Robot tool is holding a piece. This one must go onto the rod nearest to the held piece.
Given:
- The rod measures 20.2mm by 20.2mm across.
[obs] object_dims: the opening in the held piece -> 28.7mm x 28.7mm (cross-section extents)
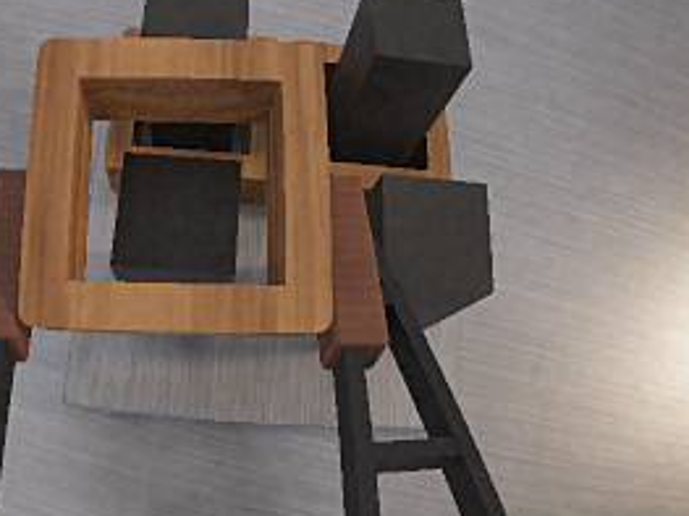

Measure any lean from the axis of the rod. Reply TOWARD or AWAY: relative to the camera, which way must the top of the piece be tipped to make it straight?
AWAY
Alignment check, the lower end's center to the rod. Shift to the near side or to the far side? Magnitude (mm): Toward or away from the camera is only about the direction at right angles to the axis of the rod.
0 mm
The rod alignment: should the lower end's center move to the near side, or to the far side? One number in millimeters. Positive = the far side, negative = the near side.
0
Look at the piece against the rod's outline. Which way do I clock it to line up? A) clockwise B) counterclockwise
A
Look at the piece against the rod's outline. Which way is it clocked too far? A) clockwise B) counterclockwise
B
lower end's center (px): (177, 206)
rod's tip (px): (177, 211)
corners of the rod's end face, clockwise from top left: (124, 152), (241, 160), (235, 275), (109, 265)
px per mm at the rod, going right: 6.1
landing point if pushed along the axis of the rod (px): (177, 212)
